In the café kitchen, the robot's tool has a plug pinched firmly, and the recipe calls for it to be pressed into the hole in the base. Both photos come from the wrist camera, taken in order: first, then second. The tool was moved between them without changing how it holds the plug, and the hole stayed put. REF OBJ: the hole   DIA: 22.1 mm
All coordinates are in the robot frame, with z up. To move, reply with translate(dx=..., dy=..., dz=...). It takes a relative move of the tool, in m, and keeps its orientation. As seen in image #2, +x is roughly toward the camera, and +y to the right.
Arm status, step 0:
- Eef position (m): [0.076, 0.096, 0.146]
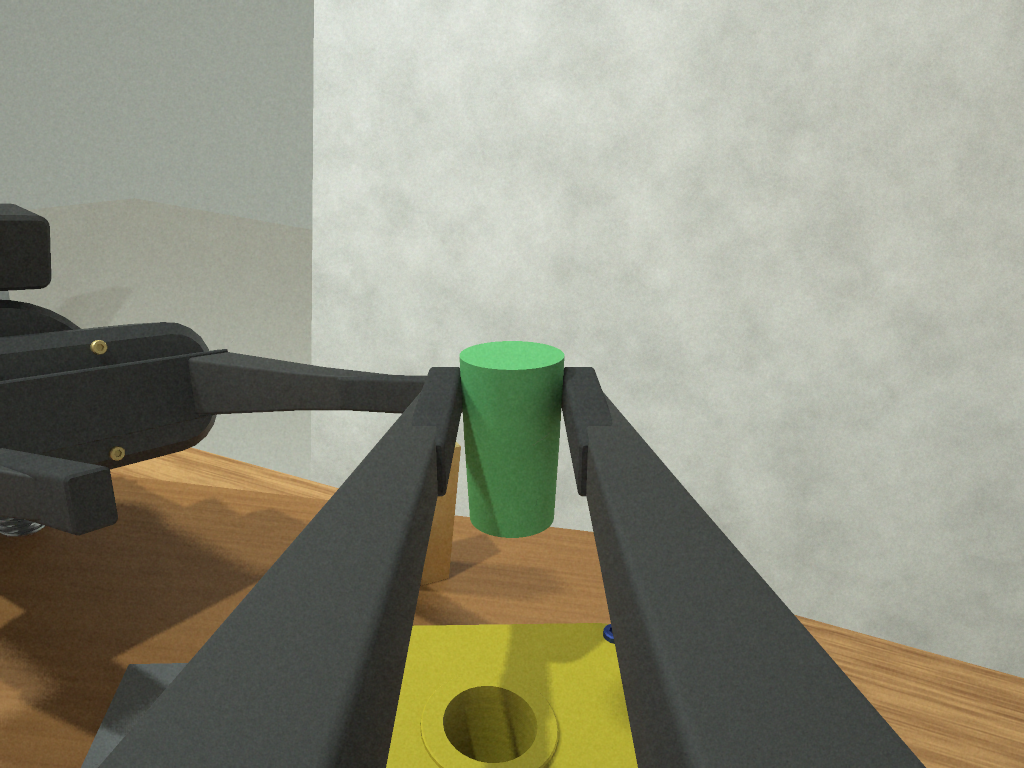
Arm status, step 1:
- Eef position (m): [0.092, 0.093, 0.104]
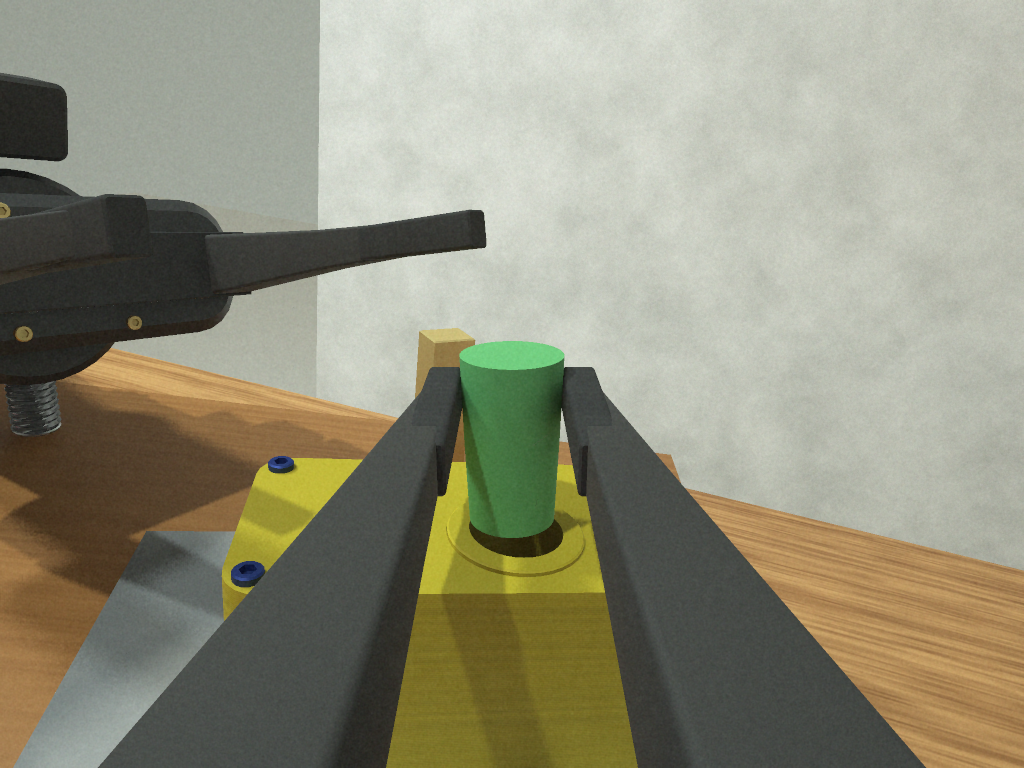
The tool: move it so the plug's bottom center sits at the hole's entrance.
translate(dx=0.001, dy=0.001, dz=-0.003)
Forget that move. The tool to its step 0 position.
translate(dx=-0.016, dy=0.003, dz=0.042)
